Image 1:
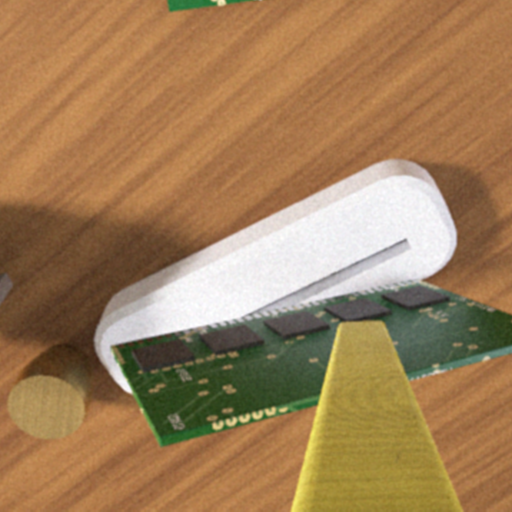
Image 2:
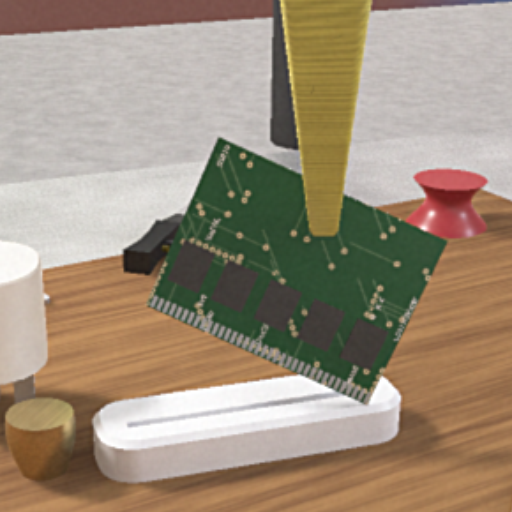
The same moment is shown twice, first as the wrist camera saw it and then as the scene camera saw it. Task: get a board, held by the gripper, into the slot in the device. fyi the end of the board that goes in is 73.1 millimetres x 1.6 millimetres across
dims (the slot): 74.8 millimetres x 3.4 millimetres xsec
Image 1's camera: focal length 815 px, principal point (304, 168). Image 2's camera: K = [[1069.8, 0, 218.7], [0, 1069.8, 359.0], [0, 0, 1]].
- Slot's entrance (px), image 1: (272, 309)
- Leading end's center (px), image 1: (273, 312)
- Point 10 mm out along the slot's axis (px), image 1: (270, 331)
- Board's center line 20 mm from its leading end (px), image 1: (305, 334)
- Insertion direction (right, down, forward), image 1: [0.00, -0.36, 0.93]
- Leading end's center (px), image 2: (256, 355)
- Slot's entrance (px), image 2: (249, 406)
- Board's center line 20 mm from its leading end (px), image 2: (284, 294)
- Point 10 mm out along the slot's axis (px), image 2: (249, 377)
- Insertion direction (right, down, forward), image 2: [0.00, 0.90, 0.44]
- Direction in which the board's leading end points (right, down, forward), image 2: [-0.41, 0.89, 0.20]
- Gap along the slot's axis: 13.9 mm
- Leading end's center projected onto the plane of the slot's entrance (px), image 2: (255, 395)
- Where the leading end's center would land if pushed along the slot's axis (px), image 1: (275, 283)
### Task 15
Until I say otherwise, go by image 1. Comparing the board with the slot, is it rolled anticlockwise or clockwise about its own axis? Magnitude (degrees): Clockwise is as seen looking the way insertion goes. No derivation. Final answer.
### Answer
24° clockwise
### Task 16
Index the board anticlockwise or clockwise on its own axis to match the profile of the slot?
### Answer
Anticlockwise
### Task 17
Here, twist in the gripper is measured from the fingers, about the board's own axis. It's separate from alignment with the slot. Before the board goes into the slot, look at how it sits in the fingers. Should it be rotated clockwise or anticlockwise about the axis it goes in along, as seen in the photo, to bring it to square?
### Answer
It should be rotated anticlockwise.
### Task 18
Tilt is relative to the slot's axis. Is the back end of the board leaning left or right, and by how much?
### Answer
Right, 20°
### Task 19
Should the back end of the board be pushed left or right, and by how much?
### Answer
Left, 20°
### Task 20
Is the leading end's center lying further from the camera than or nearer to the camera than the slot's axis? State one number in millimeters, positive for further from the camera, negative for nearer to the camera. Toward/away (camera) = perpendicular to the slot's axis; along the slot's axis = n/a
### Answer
-7.3
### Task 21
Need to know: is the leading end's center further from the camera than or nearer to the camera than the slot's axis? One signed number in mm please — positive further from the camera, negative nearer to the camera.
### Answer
-7.3
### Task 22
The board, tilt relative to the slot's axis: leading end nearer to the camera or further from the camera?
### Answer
Further
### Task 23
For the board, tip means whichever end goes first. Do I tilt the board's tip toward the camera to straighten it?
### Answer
Yes.
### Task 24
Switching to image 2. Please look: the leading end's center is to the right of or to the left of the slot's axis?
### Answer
Right
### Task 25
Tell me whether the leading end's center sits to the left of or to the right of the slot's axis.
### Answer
Right
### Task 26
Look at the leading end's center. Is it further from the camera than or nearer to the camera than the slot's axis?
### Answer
Further
